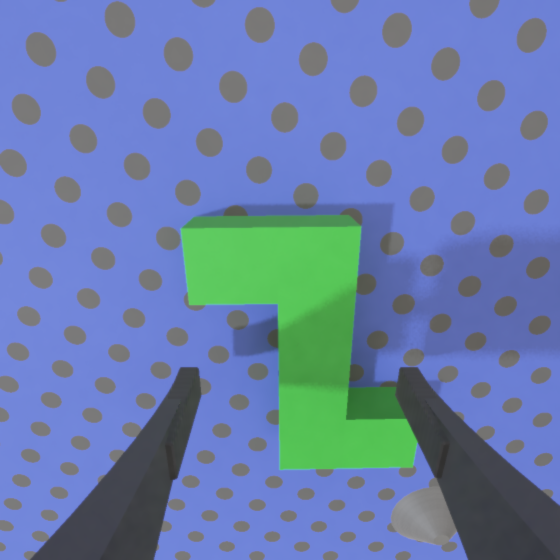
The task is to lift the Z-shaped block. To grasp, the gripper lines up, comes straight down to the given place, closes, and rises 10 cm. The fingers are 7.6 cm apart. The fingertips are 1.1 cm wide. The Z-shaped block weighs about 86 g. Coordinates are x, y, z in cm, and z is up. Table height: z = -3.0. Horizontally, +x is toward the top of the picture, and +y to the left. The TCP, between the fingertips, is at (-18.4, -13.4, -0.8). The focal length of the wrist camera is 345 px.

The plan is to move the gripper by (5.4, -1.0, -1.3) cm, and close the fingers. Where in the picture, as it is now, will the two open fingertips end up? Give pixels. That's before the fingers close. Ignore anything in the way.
(222, 236) and (430, 237)

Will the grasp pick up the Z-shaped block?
No
